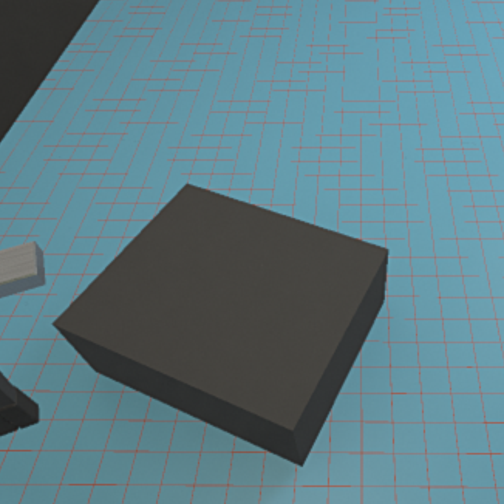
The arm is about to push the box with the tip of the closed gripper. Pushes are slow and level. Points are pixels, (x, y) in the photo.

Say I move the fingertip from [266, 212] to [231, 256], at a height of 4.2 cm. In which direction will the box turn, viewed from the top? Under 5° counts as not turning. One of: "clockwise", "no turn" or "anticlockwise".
anticlockwise
